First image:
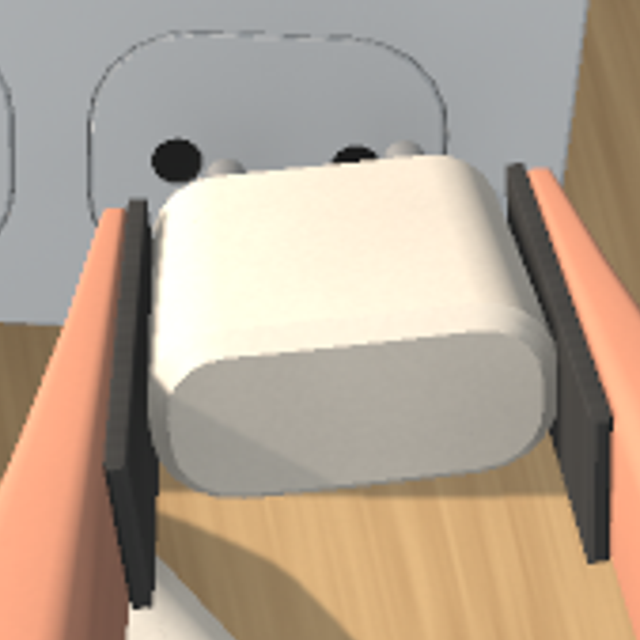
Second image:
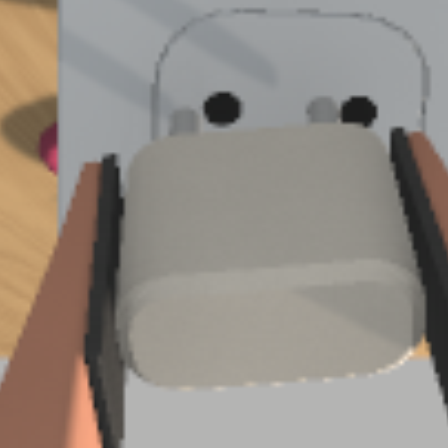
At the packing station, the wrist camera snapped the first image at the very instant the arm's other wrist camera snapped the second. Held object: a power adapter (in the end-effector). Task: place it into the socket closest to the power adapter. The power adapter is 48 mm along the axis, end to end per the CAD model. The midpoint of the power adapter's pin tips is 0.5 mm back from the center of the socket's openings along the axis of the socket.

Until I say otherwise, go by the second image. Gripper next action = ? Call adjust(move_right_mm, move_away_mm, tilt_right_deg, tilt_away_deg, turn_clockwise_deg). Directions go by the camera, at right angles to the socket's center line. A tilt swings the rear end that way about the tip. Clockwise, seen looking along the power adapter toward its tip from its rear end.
adjust(5.1, 0.8, 1, -3, 8)
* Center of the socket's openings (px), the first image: [266, 165]
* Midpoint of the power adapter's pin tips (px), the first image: [315, 166]
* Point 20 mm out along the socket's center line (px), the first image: [272, 263]
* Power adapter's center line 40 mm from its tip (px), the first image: [348, 364]
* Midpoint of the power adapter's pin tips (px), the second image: [253, 113]
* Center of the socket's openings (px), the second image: [290, 111]
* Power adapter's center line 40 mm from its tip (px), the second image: [268, 292]
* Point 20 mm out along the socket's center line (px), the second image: [304, 183]
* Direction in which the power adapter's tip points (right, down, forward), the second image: [-0.05, -0.36, 0.93]
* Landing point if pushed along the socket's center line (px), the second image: [253, 112]
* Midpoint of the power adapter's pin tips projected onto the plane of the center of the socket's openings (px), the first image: [314, 164]

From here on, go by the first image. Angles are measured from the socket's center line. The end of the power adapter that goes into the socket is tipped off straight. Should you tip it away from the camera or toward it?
toward

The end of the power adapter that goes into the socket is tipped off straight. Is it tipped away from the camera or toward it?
away
